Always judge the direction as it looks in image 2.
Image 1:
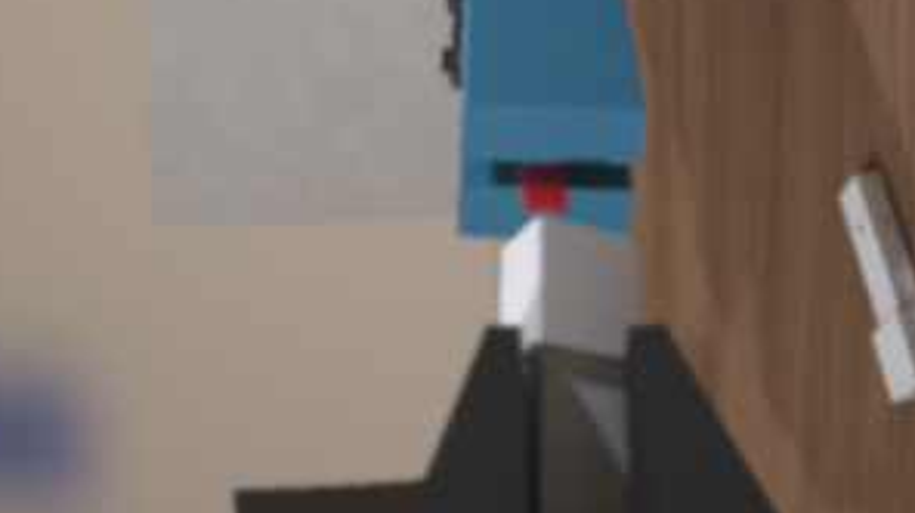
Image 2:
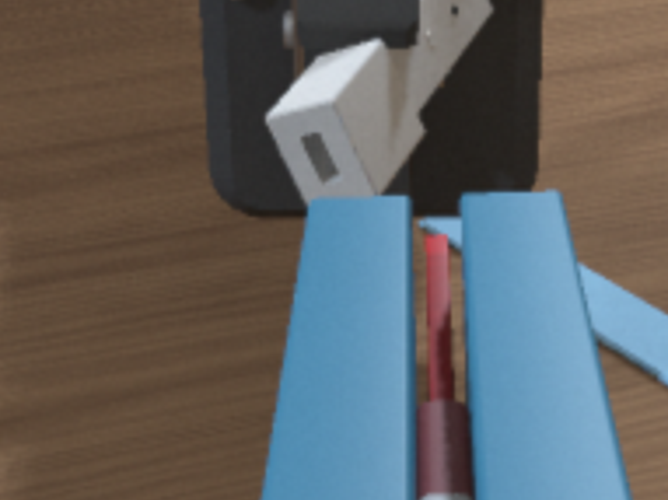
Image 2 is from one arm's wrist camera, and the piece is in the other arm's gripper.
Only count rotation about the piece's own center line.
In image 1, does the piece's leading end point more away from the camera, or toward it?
Away
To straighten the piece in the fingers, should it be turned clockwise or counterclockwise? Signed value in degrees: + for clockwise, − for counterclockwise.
25
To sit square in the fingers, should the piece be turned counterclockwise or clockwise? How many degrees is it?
Clockwise, 25°
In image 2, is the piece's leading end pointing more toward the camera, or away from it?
Toward
